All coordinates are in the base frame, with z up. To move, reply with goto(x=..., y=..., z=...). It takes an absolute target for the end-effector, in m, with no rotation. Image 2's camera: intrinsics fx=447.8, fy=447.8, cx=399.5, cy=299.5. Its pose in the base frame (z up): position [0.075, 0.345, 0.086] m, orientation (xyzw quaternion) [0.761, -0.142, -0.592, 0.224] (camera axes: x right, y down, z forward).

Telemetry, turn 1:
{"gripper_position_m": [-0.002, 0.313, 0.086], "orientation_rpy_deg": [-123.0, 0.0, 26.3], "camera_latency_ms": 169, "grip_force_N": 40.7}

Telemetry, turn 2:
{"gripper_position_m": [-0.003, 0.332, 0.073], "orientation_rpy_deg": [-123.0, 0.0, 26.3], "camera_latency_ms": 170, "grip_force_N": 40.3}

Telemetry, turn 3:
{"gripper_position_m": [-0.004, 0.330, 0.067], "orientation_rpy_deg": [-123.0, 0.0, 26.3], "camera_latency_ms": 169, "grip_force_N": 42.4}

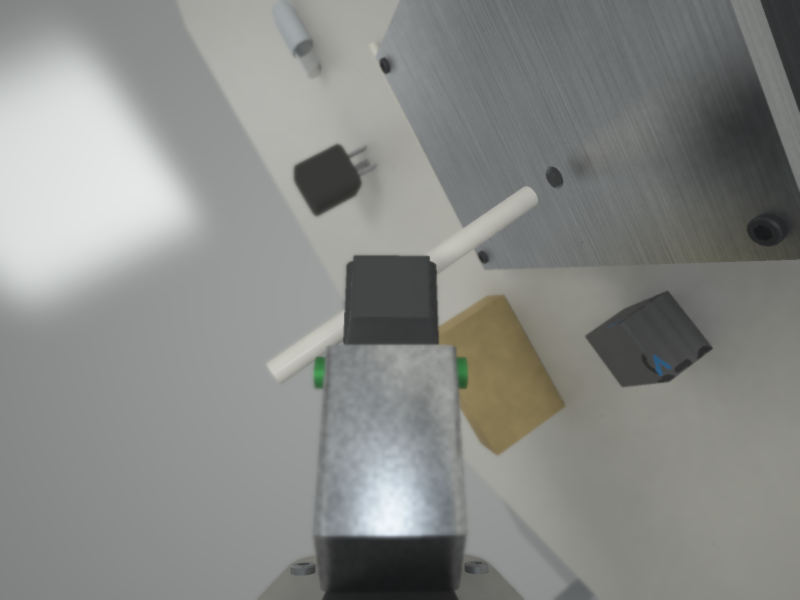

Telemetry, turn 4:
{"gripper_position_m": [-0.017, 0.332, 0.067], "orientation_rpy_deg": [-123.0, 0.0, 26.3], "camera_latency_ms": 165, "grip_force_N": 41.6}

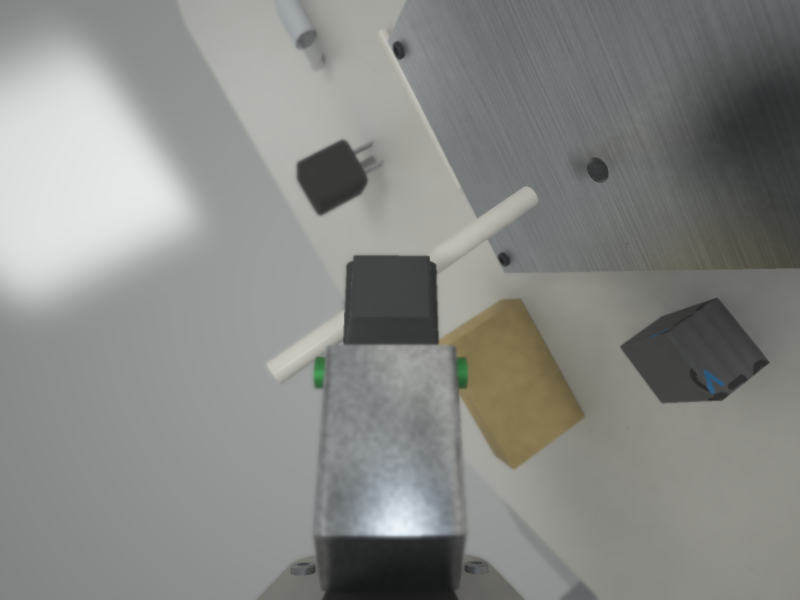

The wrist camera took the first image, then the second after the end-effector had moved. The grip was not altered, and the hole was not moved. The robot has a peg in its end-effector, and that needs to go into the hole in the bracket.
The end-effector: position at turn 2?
[-0.003, 0.332, 0.073]

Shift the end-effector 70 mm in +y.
goto(x=-0.017, y=0.402, z=0.067)
